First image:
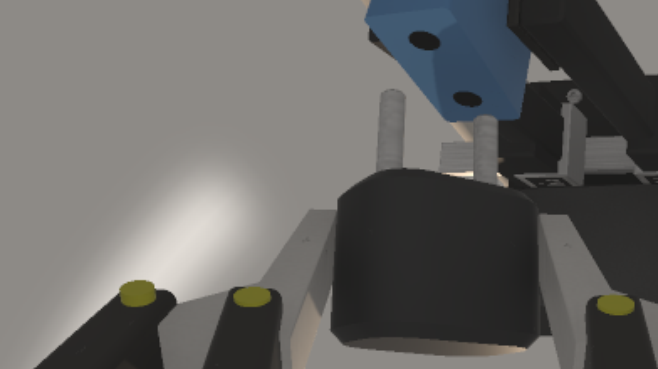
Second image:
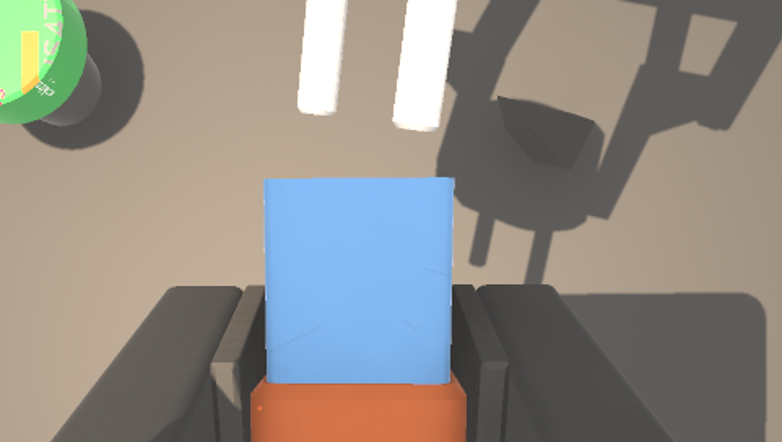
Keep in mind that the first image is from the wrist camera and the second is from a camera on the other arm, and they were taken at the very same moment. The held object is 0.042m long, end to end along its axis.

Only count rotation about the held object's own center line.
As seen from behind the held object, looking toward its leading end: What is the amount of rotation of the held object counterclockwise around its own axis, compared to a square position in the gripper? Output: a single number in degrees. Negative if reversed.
-31.2
